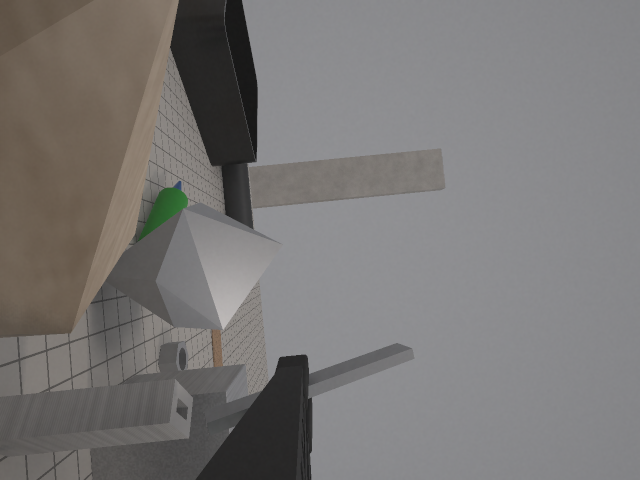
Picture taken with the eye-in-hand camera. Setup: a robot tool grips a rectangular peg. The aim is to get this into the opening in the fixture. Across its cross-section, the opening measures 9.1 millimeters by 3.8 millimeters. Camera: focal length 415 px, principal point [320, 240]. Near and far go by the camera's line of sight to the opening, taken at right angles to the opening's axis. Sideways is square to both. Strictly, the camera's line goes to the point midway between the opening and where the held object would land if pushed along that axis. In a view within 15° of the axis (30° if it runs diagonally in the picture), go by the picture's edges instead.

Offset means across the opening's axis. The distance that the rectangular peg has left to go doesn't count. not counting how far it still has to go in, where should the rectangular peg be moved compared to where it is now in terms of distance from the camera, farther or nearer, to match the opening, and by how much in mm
farther, 8.4 mm
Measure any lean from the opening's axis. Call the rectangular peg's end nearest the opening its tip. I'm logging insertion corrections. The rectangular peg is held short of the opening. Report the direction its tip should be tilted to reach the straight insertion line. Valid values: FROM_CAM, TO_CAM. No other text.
FROM_CAM
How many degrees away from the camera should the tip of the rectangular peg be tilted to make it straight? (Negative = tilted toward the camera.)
17°
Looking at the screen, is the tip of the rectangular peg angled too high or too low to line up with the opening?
Too low
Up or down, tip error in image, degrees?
Down 14°
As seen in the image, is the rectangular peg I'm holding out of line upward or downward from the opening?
downward
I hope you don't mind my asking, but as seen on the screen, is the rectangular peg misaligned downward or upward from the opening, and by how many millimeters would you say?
Downward, 4.1 mm
